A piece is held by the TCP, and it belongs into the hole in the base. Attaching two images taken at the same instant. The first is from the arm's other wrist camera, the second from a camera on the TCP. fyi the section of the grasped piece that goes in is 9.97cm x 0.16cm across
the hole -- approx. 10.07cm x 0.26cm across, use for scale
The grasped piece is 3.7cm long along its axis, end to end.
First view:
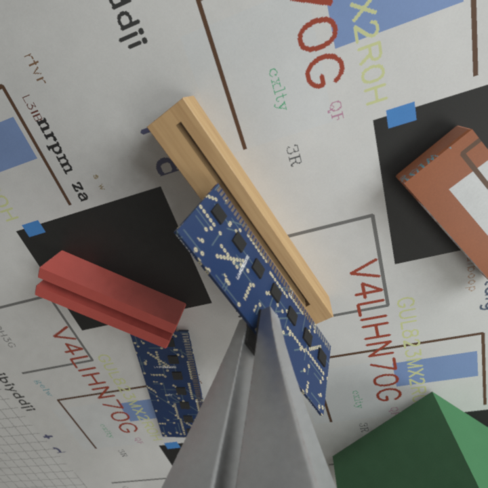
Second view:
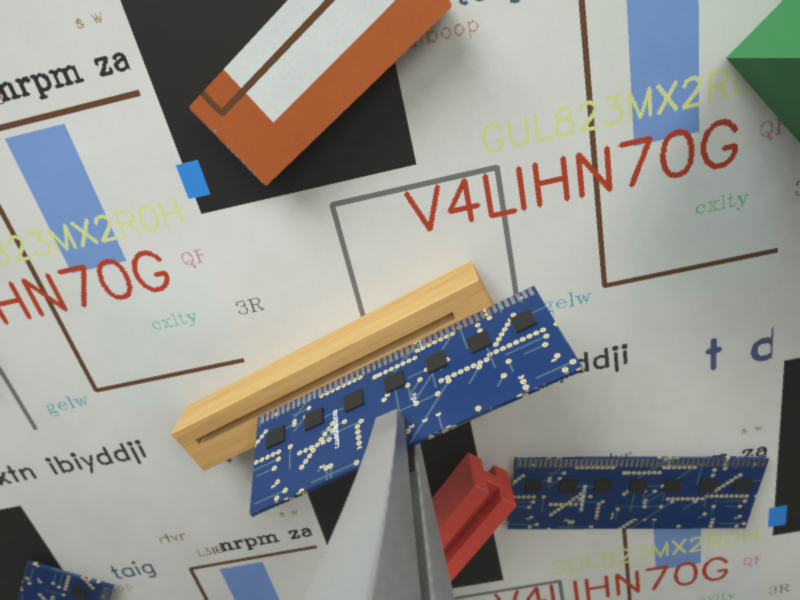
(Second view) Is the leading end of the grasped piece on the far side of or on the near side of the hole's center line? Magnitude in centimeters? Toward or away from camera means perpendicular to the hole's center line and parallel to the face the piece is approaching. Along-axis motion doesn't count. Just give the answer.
1.48 cm to the near side

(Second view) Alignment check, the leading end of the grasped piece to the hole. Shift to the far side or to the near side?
Far side

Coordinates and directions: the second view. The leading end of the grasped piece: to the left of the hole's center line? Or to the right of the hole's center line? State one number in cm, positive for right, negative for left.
2.20

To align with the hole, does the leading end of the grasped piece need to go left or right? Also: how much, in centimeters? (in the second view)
2.20 cm left

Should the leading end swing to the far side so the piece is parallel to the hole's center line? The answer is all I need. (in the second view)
Yes

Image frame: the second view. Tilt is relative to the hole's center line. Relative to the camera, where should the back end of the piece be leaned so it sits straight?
Toward the camera

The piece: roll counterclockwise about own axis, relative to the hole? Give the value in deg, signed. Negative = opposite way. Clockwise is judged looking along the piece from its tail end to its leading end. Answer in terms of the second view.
-1
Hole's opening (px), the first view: (250, 224)
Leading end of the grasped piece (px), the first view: (279, 274)
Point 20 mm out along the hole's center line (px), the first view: (246, 245)
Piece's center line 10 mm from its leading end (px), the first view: (274, 288)
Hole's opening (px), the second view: (319, 382)
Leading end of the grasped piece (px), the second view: (390, 355)
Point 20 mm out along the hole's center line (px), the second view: (310, 417)
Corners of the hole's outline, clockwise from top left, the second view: (199, 437), (447, 314), (451, 320), (203, 442)
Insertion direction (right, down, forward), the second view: [-0.01, -0.41, 0.91]
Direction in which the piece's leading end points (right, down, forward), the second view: [-0.14, -0.58, 0.80]
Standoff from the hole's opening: 0.29 cm
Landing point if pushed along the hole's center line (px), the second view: (390, 351)
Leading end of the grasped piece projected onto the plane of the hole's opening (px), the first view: (279, 270)

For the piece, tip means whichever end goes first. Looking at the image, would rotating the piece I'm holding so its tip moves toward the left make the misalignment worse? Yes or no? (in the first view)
No

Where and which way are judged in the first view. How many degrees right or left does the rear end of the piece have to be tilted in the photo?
11° right.
